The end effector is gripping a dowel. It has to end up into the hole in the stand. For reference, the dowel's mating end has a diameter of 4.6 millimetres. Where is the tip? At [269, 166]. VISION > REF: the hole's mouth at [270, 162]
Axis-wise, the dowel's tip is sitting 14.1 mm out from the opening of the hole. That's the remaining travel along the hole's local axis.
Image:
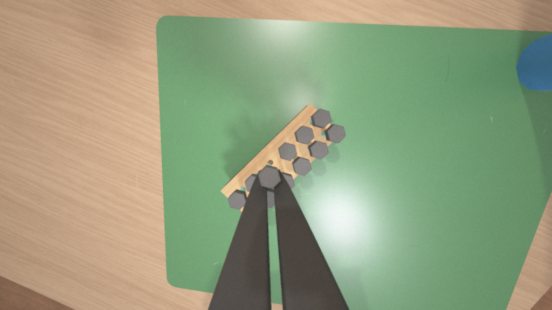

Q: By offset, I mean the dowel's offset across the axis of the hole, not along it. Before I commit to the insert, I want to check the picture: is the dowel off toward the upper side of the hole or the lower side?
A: It's off toward the lower side in the picture.
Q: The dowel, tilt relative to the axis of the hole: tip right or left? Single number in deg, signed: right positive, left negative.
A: -0.3
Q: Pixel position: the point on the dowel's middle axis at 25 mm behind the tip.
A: [269, 170]
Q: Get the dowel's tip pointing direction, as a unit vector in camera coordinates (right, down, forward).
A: [-0.04, -0.08, 1.00]
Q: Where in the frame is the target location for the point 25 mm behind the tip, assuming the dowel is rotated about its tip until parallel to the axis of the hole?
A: [269, 170]
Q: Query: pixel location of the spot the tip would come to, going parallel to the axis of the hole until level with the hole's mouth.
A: [269, 164]
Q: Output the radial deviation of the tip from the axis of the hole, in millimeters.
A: 2.1
